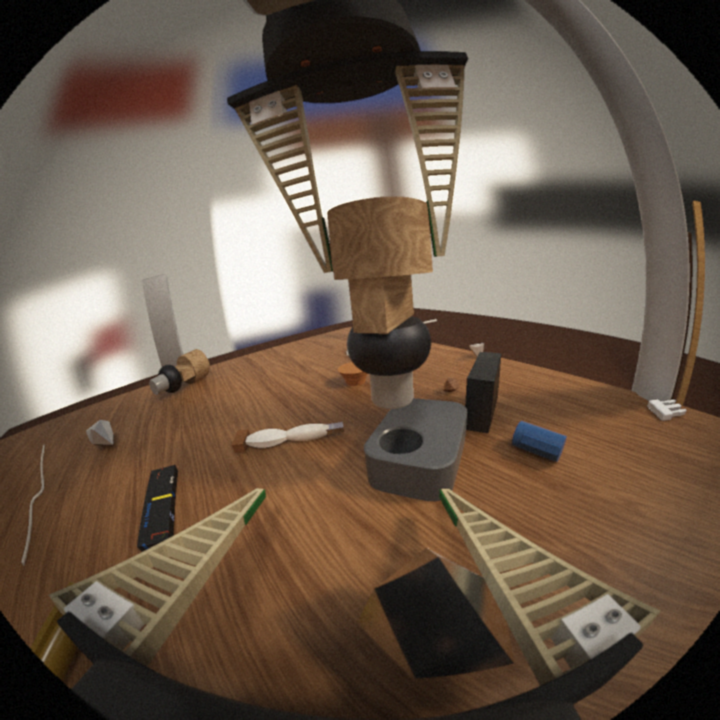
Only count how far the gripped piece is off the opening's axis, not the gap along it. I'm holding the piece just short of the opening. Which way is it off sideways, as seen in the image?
Left.
